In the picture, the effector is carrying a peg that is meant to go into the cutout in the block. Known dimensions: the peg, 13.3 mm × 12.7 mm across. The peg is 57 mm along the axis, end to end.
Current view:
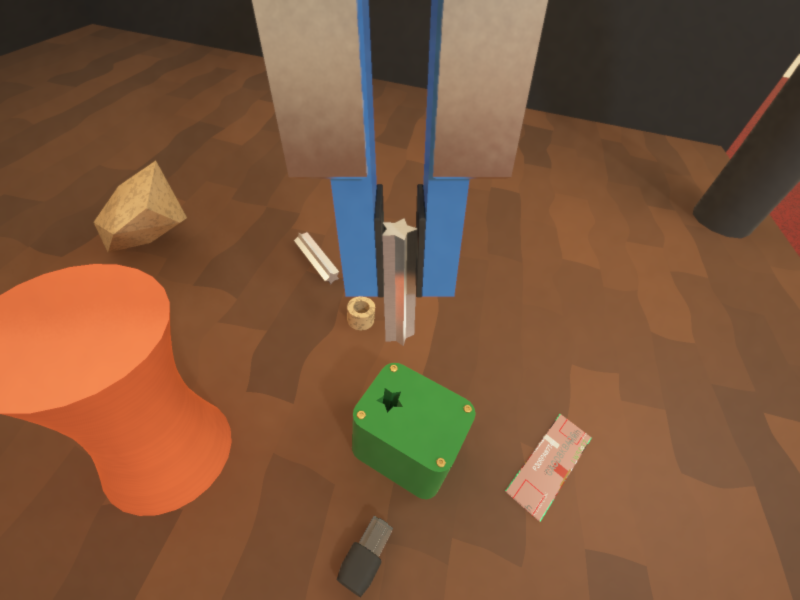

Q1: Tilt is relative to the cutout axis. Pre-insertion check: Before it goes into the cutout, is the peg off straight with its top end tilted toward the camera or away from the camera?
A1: Its top end is tilted 3° away from the camera.
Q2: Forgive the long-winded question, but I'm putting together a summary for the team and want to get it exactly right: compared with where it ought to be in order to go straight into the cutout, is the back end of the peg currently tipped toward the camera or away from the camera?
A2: Away
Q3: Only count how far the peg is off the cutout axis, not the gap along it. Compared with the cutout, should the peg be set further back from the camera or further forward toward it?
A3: Further forward
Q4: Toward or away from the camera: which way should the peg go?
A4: Toward the camera
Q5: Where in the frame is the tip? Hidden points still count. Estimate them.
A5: (398, 334)
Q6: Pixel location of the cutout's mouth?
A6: (390, 399)
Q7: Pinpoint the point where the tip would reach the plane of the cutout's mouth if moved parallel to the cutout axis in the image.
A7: (388, 393)
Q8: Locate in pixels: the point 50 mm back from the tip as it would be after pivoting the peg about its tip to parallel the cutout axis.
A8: (412, 250)
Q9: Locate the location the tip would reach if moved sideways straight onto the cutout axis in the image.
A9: (400, 341)
